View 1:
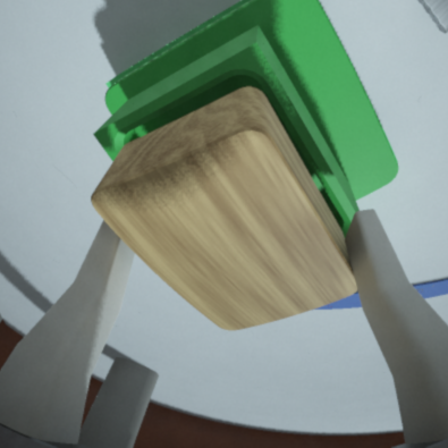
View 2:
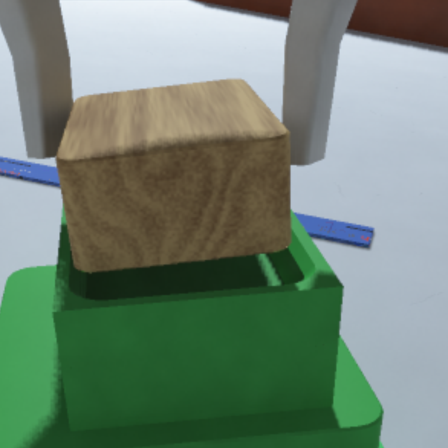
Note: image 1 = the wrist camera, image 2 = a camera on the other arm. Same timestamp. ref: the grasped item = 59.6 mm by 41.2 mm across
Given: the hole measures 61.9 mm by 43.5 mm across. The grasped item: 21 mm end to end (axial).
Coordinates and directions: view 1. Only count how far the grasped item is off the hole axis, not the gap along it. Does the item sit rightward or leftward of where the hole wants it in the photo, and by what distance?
Rightward, 0.7 mm
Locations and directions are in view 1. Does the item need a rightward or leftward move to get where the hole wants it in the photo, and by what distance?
Leftward, 0.7 mm
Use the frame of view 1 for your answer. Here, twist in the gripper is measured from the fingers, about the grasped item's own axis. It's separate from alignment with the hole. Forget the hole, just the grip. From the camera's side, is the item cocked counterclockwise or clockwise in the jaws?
counterclockwise
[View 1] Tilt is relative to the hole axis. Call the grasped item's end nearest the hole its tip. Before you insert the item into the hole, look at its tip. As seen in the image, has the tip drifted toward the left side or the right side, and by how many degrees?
The left side, 3 degrees
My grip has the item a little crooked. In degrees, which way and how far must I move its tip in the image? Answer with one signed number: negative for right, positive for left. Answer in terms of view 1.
-3°
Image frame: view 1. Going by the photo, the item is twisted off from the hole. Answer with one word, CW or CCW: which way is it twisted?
CW
